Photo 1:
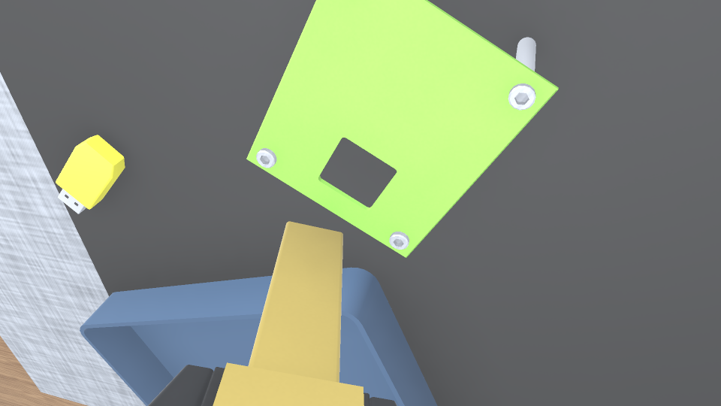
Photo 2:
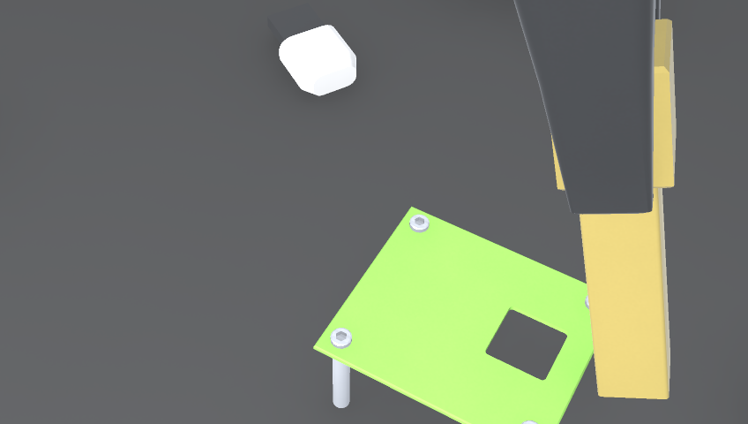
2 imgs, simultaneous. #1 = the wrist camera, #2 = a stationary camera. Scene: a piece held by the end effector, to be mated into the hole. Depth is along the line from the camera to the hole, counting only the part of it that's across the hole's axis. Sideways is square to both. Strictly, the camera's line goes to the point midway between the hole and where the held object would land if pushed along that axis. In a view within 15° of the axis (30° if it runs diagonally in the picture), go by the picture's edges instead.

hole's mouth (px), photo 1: (356, 175)
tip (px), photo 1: (309, 251)
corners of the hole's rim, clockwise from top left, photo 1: (342, 135), (398, 171), (368, 211), (317, 179)
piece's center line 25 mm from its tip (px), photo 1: (302, 298)
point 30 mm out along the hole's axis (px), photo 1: (319, 242)
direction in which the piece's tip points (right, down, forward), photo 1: [-0.02, -0.40, 0.92]
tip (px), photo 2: (634, 374)
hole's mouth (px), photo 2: (527, 342)
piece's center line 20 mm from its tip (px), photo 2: (630, 315)
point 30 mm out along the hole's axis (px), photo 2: (544, 279)
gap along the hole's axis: 7.1 mm
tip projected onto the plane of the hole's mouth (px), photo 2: (628, 387)
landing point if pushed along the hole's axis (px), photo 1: (317, 237)
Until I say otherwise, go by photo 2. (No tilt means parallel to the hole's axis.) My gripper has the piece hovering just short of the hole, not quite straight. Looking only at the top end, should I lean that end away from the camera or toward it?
Toward the camera.
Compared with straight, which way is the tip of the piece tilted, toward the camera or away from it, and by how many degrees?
Toward the camera, 12°
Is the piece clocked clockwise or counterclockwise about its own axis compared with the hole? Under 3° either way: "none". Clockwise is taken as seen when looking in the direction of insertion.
counterclockwise
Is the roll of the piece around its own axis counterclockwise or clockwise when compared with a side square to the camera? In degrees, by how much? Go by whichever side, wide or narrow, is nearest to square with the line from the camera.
6° clockwise
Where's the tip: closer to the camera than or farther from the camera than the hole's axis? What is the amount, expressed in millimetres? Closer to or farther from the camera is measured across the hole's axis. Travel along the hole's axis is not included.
2.2 mm closer
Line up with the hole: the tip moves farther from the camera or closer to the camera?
farther
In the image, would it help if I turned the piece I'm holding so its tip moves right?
No
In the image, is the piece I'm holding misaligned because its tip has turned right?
Yes
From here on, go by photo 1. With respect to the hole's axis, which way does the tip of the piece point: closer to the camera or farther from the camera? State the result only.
farther
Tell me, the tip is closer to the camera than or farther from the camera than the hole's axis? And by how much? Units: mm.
29.2 mm farther
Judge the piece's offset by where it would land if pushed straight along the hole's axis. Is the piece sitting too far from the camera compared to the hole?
Yes
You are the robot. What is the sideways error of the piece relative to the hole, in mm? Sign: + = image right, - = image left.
-0.9 mm
